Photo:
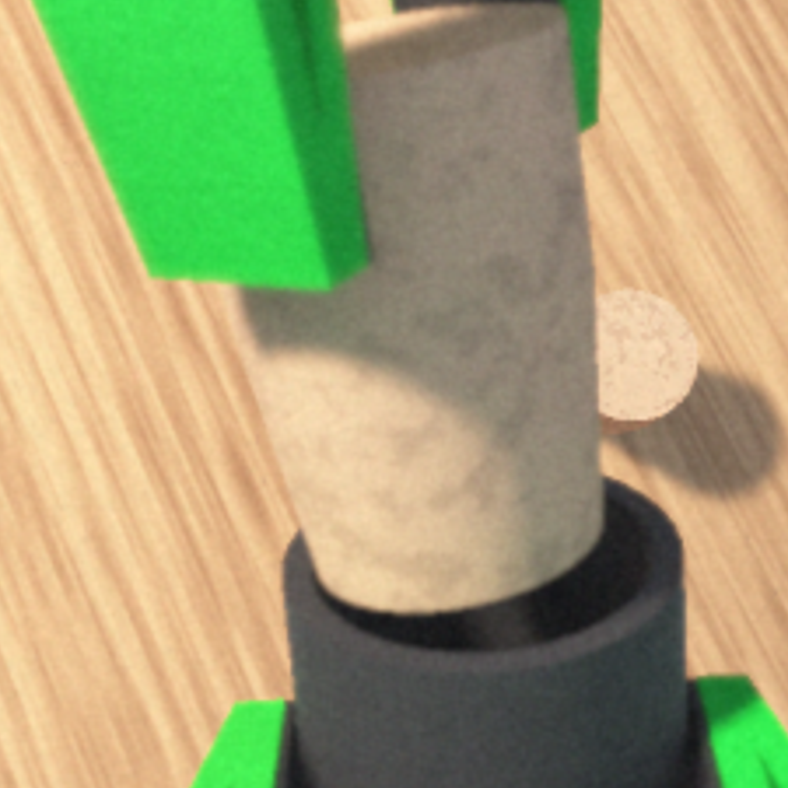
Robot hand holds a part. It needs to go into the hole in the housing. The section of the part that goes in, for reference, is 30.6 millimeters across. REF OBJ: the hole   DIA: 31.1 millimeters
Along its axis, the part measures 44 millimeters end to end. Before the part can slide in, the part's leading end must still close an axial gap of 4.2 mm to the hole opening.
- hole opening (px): [482, 552]
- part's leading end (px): [459, 536]
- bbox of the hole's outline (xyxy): [311, 470, 654, 653]
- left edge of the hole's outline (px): [311, 563]
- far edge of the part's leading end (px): [457, 478]
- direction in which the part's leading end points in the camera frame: [0.17, 0.95, 0.24]
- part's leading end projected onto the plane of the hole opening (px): [461, 579]

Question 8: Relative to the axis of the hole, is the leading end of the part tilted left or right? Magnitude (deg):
6° right

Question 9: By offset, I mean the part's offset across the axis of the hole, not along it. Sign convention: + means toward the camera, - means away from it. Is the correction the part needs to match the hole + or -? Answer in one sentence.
The correction is -.

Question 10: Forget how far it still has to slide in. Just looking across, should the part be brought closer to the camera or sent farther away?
farther away

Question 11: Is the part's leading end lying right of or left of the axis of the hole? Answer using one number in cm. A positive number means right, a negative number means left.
-0.2

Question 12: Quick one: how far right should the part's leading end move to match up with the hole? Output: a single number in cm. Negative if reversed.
0.2
